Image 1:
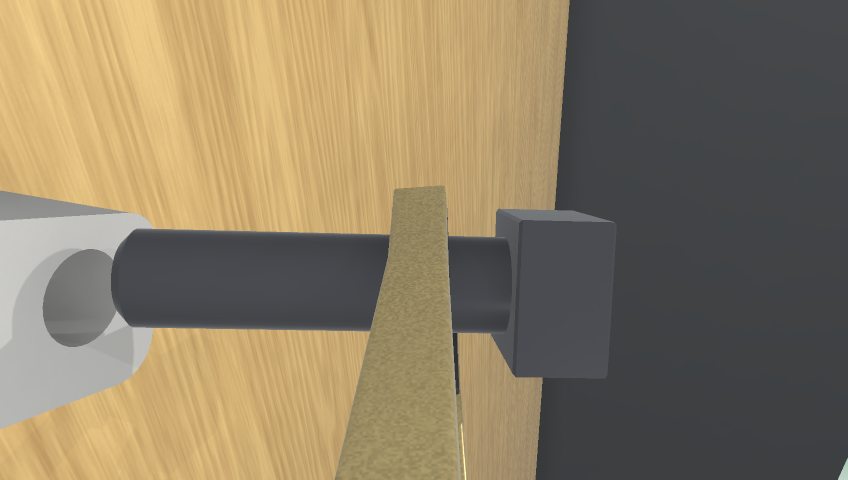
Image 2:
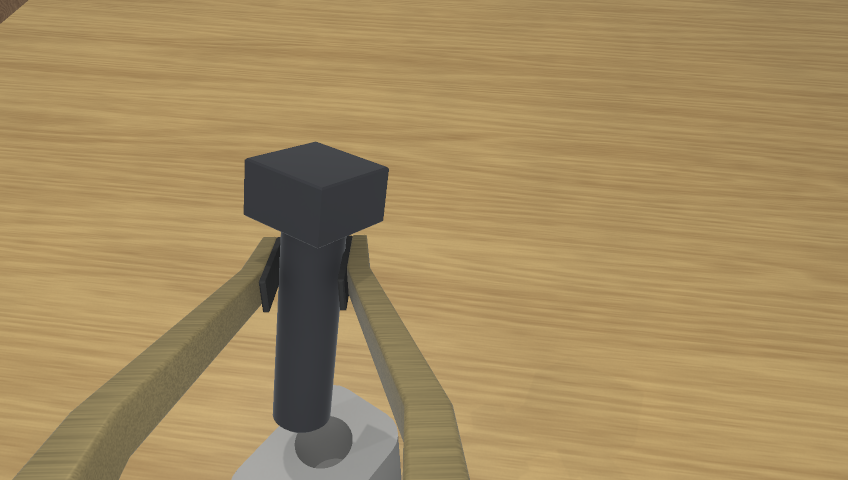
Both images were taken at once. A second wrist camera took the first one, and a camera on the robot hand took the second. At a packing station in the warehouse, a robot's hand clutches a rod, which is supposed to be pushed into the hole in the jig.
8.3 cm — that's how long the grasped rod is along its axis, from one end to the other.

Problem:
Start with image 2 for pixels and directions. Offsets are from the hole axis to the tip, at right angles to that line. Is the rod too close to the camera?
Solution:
No.
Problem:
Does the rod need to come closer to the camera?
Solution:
Yes.
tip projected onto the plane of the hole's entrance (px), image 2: (306, 435)
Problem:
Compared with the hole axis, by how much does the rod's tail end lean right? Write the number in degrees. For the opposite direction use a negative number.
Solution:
14
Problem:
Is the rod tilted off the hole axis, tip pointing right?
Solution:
no
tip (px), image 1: (126, 277)
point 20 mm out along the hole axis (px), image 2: (315, 407)
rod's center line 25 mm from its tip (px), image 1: (269, 280)
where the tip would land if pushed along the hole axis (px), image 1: (78, 267)
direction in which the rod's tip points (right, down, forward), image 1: [-1.00, -0.02, -0.05]
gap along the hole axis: 10.7 mm
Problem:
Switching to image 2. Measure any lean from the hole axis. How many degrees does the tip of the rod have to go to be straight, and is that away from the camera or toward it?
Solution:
17°, away from the camera
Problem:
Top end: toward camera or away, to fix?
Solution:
toward
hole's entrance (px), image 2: (323, 441)
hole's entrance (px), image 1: (84, 297)
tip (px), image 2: (301, 418)
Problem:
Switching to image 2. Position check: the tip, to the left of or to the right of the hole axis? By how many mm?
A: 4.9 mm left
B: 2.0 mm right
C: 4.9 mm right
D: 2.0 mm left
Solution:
A
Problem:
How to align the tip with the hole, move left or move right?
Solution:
right
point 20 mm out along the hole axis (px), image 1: (174, 317)
